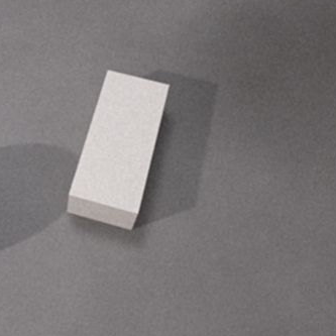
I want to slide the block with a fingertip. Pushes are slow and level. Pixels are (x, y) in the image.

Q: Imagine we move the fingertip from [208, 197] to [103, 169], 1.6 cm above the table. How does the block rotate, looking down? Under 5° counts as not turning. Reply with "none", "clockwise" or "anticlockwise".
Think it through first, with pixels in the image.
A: In the image, it goes mostly left.
The center of mass is at [119, 147].
The push's line passes below the center of mass.
Pushing left, below the center of mass, turns it clockwise.
Answer: clockwise
